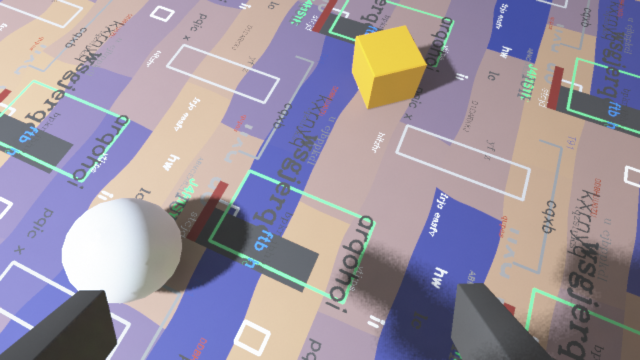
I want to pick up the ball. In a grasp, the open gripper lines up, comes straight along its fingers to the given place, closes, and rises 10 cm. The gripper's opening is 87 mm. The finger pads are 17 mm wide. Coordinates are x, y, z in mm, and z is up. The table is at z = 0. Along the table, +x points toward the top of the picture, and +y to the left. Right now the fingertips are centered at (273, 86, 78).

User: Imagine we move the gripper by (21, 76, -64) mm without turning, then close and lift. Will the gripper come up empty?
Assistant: No

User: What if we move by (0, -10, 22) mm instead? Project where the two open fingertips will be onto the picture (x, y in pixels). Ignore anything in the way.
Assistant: (100, 316) and (547, 308)

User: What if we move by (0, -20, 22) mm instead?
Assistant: (147, 317) and (599, 309)

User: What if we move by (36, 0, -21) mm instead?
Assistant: (170, 208) and (416, 204)

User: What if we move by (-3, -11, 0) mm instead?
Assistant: (152, 329) and (499, 323)

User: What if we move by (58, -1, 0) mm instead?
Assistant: (157, 122) and (427, 118)
